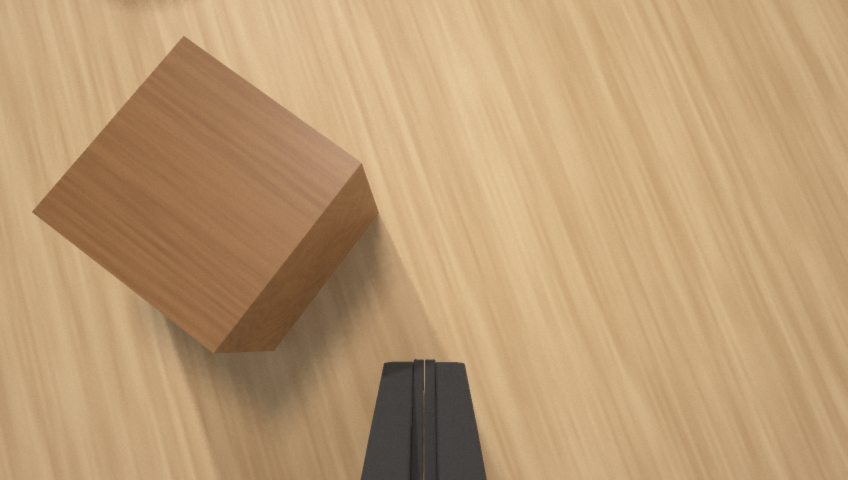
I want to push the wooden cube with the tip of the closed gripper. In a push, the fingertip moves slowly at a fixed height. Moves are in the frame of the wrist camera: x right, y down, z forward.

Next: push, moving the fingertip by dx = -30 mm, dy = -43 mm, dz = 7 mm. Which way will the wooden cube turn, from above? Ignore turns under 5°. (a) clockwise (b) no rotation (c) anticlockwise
c

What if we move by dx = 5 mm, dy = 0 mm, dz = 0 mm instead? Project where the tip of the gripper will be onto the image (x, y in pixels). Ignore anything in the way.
(447, 377)
